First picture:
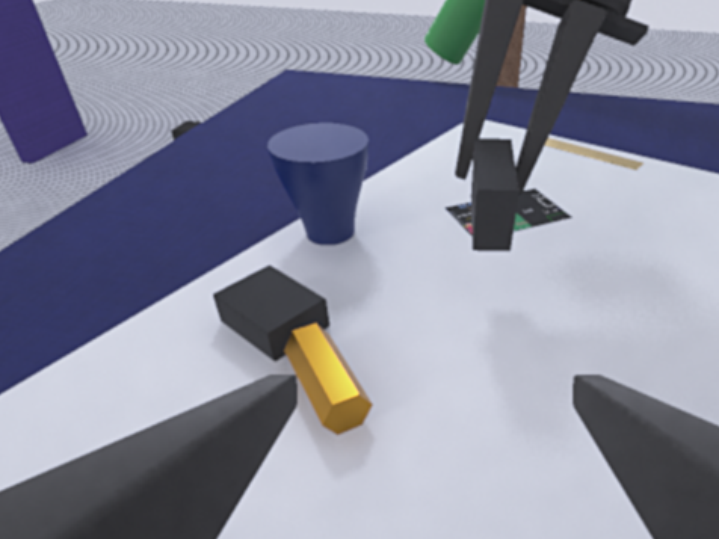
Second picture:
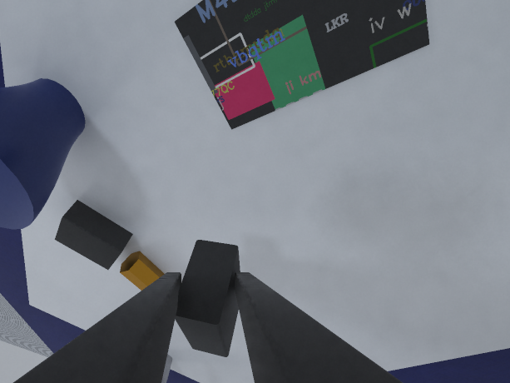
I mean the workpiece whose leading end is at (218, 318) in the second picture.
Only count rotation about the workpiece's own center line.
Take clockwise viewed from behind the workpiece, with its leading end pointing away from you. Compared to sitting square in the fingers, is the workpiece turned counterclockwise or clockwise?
Clockwise

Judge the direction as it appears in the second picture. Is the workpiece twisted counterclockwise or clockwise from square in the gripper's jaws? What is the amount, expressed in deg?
15 degrees clockwise

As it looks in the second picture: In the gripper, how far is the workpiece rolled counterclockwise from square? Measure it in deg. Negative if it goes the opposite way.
-15

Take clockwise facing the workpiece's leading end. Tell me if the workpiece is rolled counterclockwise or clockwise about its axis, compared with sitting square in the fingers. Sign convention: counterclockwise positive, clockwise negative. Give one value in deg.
+15
